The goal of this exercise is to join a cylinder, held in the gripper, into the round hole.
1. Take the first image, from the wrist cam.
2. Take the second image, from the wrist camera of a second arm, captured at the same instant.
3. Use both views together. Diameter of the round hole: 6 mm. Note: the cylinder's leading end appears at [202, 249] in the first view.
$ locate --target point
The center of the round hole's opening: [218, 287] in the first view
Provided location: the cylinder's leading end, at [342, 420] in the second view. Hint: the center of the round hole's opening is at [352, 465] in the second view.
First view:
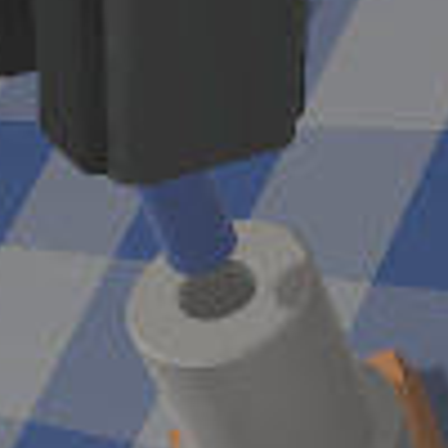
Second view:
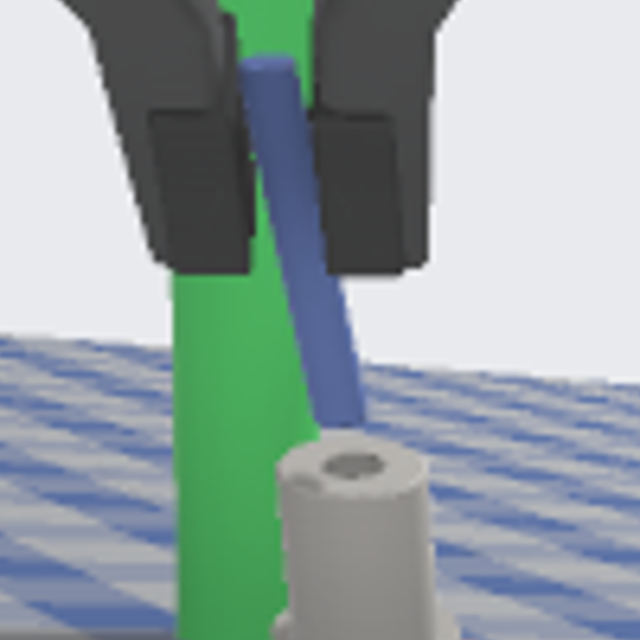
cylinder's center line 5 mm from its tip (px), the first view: [183, 203]
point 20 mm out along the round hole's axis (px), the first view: [124, 82]
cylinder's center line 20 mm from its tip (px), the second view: [297, 211]
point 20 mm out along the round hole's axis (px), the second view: [335, 259]
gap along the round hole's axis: 4.5 mm
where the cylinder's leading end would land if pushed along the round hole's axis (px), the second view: [345, 464]
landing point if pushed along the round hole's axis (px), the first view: [221, 291]
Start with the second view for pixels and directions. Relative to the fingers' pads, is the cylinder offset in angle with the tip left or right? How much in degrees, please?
7° right
